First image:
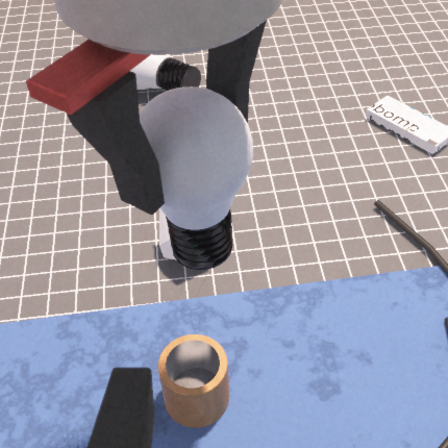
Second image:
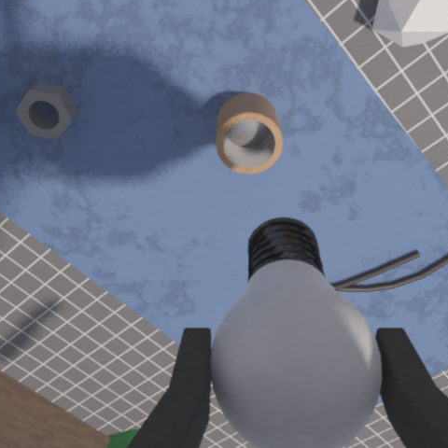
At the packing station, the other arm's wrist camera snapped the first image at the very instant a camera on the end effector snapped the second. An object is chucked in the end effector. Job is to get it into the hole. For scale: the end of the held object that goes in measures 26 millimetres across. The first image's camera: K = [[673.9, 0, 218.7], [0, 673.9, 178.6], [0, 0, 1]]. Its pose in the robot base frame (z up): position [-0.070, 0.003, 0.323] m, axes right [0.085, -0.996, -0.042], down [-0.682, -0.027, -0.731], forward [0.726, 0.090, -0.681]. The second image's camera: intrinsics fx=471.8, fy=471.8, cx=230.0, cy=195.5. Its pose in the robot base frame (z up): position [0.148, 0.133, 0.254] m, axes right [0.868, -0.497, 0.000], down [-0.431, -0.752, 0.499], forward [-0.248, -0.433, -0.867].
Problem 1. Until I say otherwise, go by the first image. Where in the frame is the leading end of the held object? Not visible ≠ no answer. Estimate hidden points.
(202, 247)
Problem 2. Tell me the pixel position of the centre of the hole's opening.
(192, 363)
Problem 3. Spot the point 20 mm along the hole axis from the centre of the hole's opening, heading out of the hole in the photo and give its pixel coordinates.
(189, 340)
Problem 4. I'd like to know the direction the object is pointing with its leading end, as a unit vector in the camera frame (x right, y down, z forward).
[0.07, 0.71, 0.70]
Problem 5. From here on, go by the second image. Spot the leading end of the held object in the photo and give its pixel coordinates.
(282, 244)
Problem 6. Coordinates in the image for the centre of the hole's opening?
(249, 144)
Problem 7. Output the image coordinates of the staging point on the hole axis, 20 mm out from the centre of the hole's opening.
(250, 161)
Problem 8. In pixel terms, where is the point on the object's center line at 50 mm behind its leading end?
(292, 350)
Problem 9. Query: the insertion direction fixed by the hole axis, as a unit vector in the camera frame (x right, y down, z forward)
[0.00, -0.50, 0.87]
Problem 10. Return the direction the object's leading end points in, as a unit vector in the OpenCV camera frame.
[0.04, -0.50, 0.87]
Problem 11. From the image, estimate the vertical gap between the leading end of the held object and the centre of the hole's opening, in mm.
80 mm
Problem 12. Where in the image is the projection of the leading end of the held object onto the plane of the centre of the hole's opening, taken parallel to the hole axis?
(267, 153)
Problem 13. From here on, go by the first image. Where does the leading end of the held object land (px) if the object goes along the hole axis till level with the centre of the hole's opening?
(212, 353)
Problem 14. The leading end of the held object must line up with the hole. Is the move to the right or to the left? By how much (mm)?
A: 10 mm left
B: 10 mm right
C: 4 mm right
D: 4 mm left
A
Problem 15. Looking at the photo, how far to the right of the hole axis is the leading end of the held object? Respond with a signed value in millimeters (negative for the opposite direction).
+10
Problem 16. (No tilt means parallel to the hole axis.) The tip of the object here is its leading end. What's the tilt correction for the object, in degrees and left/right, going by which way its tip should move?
2° left
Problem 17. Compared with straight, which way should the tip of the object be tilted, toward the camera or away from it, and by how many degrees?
Toward the camera, 2°
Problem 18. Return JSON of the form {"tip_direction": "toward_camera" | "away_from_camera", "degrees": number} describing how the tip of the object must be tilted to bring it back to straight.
{"tip_direction": "toward_camera", "degrees": 2}
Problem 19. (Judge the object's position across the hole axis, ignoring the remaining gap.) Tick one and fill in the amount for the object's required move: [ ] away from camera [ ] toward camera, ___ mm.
Toward camera, 4 mm
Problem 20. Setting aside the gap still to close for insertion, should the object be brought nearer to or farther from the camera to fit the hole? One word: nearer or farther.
nearer
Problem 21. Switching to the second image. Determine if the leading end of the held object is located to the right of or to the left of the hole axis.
Right
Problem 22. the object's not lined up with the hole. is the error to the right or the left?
to the right
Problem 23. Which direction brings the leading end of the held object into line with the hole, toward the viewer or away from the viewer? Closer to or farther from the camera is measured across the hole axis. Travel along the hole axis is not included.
Toward
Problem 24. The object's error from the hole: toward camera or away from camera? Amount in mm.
Away from camera, 6 mm.
